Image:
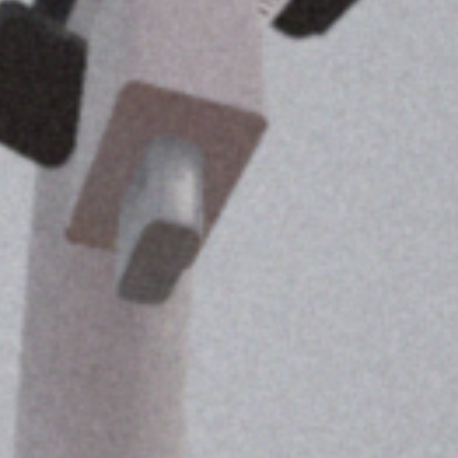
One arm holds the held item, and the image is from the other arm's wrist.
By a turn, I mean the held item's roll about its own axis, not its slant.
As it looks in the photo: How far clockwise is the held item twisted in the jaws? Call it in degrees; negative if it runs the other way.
-17.6
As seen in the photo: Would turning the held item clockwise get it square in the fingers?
yes
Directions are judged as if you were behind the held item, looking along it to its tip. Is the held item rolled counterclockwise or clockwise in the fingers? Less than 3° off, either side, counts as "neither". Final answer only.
clockwise
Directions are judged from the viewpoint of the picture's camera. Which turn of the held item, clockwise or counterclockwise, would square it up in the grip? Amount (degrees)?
17.6° clockwise
